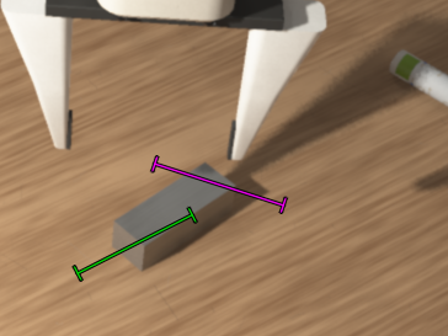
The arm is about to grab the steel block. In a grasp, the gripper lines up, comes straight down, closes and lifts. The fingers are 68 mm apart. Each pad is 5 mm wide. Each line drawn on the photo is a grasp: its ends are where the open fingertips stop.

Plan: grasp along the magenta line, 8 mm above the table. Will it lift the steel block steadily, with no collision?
No
